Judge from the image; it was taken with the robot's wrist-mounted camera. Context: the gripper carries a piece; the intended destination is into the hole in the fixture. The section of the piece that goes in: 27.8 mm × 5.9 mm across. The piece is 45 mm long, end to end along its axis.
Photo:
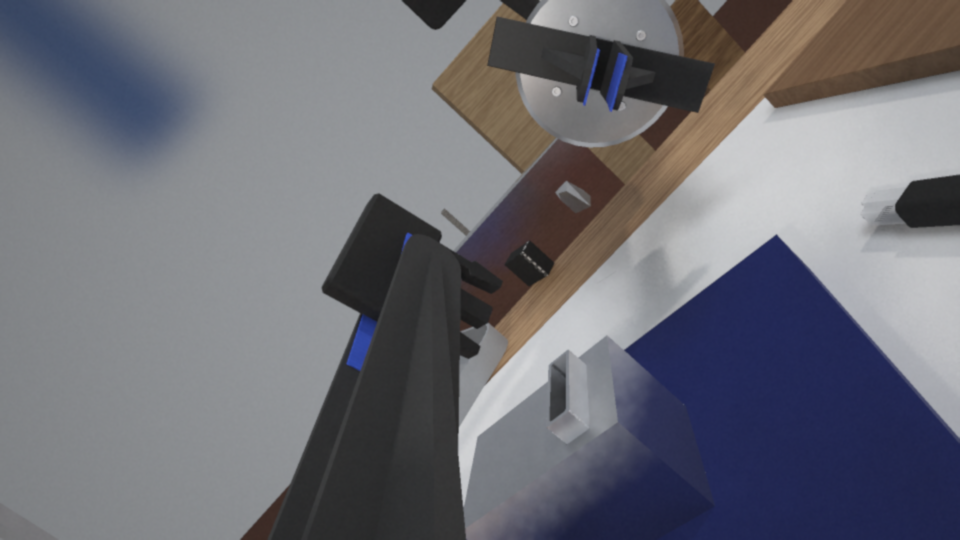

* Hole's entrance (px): [558, 385]
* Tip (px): [486, 318]
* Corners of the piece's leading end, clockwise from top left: [493, 287], [503, 280], [478, 354], [467, 359]
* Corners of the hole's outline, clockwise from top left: [551, 364], [565, 353], [566, 410], [549, 422]
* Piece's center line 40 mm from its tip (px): [363, 247]
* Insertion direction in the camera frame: [0.74, 0.65, 0.20]
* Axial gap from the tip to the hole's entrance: 31 mm
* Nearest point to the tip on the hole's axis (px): [482, 320]
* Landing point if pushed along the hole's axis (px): [562, 384]
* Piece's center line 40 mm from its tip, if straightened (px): [378, 226]
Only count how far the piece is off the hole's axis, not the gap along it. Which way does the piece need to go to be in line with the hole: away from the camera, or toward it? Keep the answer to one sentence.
It needs to go away from the camera.
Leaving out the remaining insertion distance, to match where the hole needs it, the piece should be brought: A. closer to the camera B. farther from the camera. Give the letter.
B
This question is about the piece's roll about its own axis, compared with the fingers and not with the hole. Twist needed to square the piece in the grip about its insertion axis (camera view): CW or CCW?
CCW
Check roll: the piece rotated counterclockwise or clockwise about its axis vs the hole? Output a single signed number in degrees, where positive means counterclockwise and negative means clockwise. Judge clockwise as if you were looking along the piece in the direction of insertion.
-29.4
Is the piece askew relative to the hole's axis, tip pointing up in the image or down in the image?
Up
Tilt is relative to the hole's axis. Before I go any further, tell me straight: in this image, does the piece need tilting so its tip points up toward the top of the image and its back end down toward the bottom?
No
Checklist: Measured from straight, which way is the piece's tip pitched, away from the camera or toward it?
The tip is pitched 4.2° away from the camera.
